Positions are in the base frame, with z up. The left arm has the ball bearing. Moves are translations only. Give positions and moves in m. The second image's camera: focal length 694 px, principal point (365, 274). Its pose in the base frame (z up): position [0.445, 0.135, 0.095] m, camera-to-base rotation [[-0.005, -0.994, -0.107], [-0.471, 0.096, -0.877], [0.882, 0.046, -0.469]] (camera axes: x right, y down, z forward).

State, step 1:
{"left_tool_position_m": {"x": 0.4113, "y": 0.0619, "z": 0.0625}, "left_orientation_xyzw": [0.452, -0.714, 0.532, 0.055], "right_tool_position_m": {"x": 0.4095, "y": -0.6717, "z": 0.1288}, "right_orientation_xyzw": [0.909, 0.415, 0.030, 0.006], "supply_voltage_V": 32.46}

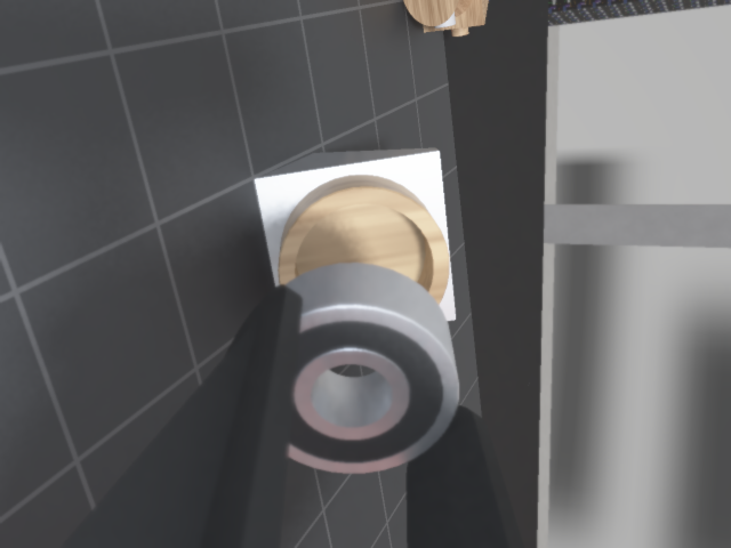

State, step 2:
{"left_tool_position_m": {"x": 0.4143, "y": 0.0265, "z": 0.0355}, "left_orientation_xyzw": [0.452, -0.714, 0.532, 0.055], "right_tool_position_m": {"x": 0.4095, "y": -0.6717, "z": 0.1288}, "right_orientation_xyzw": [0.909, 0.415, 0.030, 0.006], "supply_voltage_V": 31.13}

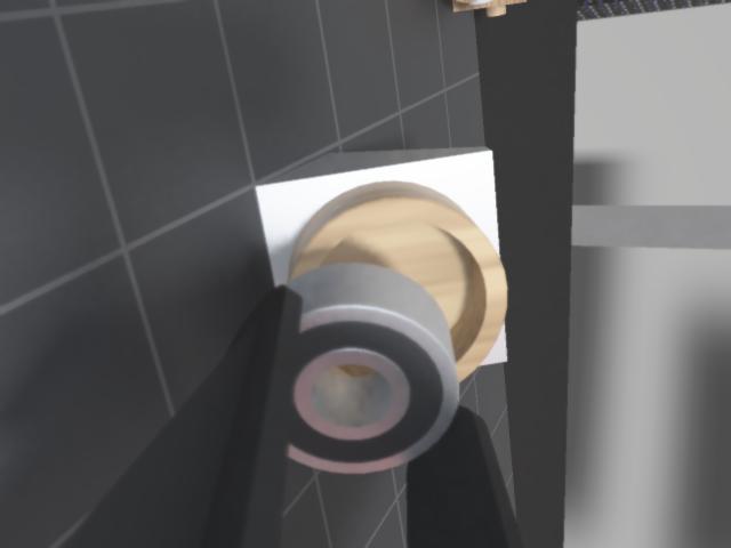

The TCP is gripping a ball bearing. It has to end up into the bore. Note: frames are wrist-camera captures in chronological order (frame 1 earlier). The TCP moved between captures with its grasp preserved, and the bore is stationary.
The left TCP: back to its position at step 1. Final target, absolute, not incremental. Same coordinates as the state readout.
{"x": 0.4113, "y": 0.0619, "z": 0.0625}

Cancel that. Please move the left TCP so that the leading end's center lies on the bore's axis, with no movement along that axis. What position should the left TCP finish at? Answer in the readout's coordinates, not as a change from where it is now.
{"x": 0.4163, "y": 0.0211, "z": 0.0447}

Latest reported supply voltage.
31.13 V
